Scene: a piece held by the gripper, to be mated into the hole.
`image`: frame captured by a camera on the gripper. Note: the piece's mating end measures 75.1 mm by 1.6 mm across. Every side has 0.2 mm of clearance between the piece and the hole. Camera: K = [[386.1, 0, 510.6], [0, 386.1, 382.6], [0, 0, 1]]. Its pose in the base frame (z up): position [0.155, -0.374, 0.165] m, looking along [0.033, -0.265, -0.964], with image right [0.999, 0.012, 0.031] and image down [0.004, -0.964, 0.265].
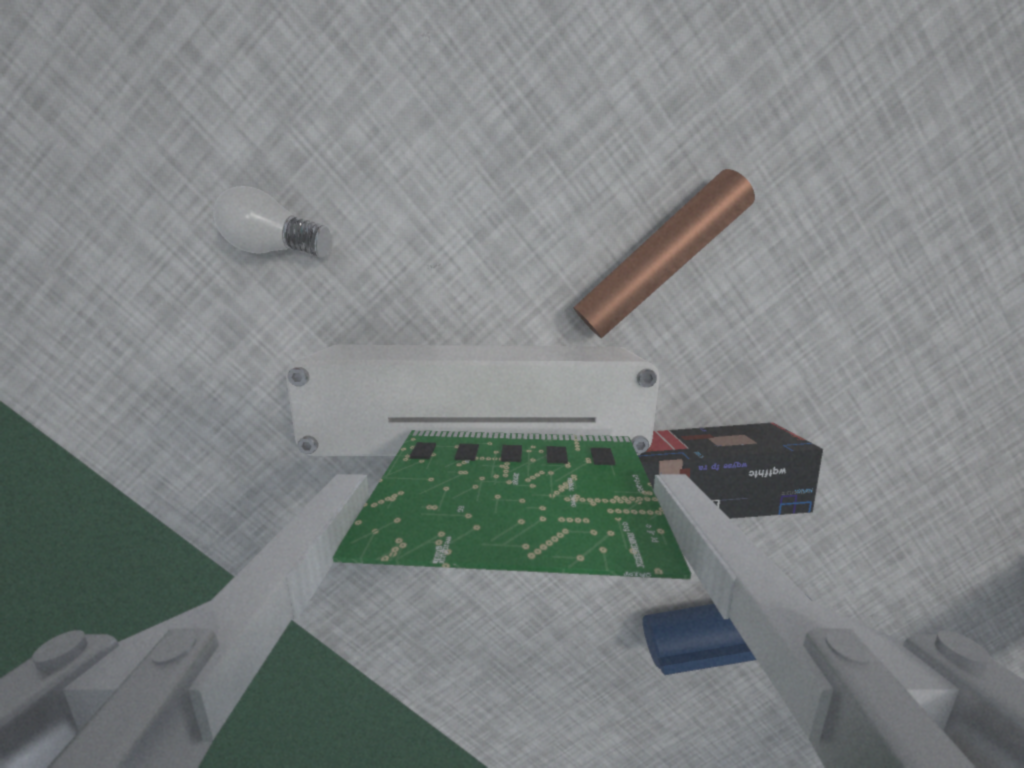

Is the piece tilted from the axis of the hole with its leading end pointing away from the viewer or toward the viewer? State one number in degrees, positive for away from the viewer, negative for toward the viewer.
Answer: -6

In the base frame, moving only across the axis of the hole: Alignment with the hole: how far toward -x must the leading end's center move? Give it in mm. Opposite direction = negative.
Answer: 9.1

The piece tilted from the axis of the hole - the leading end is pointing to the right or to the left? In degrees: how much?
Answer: 5° right

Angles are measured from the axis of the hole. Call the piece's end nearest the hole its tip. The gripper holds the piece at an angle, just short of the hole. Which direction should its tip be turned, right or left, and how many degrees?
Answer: Left, 5 degrees

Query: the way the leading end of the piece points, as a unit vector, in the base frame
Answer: [0.09, 0.10, -0.99]

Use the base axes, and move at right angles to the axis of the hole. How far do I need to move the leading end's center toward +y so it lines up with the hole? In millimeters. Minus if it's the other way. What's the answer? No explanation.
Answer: 2.5

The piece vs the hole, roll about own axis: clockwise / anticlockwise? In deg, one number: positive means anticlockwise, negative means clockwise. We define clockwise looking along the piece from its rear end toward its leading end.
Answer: 1

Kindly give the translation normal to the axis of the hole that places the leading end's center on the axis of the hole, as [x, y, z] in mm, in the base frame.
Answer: [-9.1, 2.5, 0.0]

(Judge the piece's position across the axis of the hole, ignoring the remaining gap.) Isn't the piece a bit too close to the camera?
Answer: No
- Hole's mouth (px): (492, 420)
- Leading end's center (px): (518, 434)
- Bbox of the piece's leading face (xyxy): [416, 430, 624, 439]
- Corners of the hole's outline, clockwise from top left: (391, 417), (592, 417), (592, 422), (391, 422)
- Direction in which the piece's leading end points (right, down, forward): [0.06, -0.36, 0.93]
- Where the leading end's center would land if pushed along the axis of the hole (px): (517, 426)
